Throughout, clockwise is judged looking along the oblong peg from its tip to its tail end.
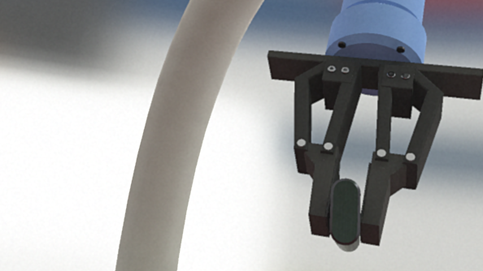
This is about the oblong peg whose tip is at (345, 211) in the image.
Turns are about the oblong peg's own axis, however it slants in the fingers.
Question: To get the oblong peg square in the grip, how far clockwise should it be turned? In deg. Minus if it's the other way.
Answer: 5
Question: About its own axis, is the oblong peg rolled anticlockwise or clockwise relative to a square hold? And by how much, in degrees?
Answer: 5° anticlockwise
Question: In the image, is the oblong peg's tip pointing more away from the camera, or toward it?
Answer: Toward
